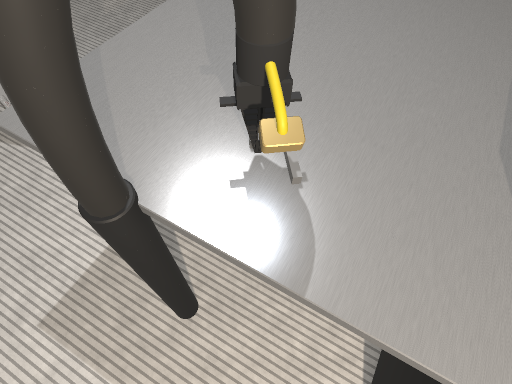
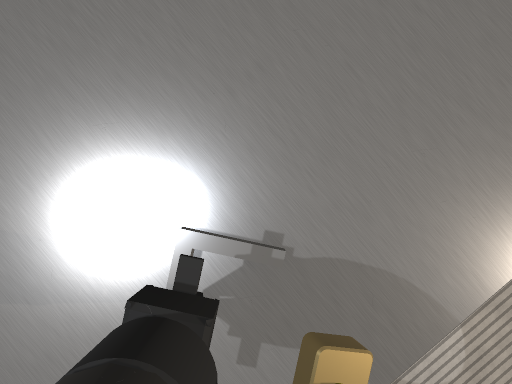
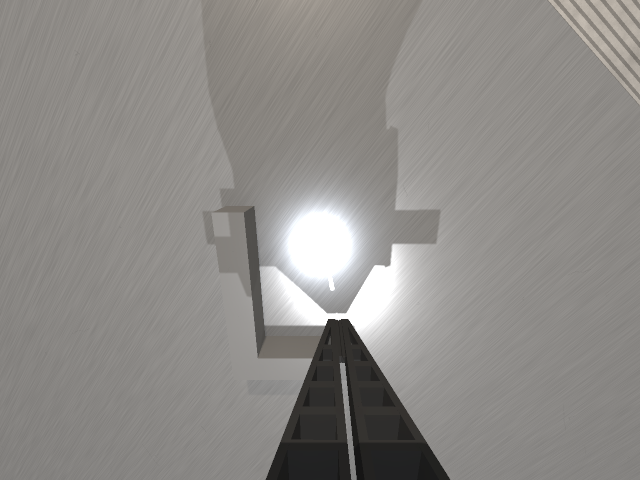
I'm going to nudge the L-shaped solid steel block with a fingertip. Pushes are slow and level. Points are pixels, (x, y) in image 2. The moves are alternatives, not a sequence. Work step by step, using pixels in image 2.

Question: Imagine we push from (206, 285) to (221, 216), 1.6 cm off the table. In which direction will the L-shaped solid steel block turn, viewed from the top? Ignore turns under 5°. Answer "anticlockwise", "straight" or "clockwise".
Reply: Center of mass: (212, 257)
Looking along the push, its line passes 0.1 cm right of the center of mass.
That leaves almost no lever to turn it.
Answer: straight

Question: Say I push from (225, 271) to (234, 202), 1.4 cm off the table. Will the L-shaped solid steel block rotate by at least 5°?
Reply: Center of mass: (212, 257)
Looking along the push, its line passes 1.5 cm right of the center of mass.
Pushing on the right turns it counterclockwise.
Answer: Yes

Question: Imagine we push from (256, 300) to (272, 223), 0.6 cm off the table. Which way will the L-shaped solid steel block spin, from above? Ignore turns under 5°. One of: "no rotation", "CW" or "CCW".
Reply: Center of mass: (212, 257)
Looking along the push, its line passes 5.3 cm right of the center of mass.
Pushing on the right turns it counterclockwise.
Answer: CCW

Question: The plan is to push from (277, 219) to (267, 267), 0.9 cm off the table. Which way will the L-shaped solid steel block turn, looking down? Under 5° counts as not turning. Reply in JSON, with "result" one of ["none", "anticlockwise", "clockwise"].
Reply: Center of mass: (212, 257)
Looking along the push, its line passes 5.7 cm left of the center of mass.
Pushing on the left turns it clockwise.
Answer: {"result": "clockwise"}

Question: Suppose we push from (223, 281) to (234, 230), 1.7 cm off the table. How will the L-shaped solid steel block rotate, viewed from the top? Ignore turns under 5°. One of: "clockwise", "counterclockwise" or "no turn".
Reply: Center of mass: (212, 257)
Looking along the push, its line passes 1.7 cm right of the center of mass.
Pushing on the right turns it counterclockwise.
Answer: counterclockwise
